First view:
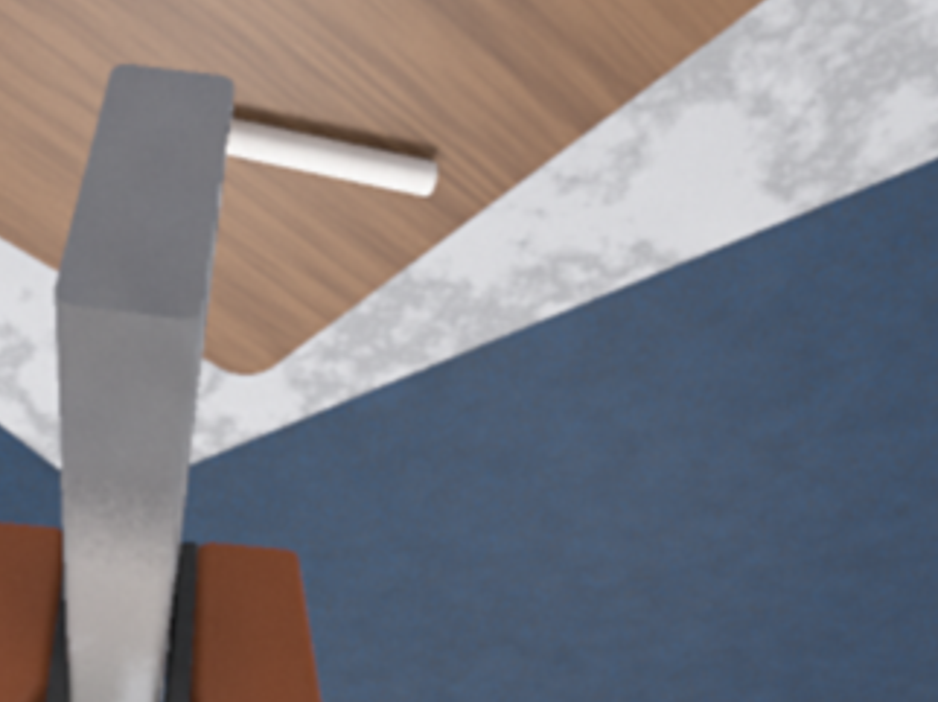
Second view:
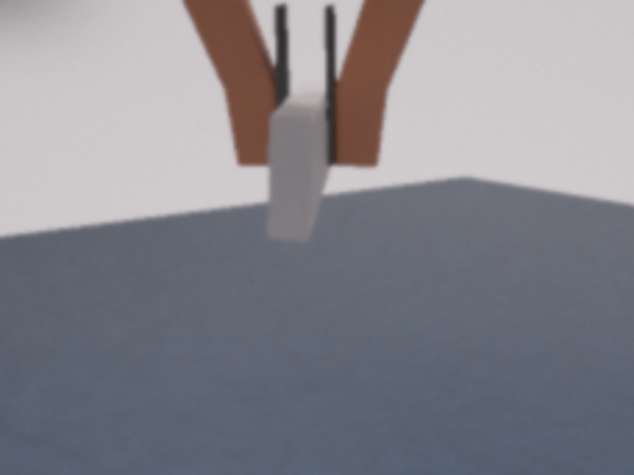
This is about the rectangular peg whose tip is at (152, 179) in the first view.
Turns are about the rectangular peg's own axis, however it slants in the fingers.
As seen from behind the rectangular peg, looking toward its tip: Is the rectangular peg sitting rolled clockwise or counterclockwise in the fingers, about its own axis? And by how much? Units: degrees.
4° counterclockwise
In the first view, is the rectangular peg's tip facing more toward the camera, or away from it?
toward
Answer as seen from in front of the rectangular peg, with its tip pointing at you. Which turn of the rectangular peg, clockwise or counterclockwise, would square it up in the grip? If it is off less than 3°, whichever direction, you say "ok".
counterclockwise
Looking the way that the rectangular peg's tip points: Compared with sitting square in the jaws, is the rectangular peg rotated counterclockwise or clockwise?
counterclockwise
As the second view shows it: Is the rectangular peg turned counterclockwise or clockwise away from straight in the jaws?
clockwise
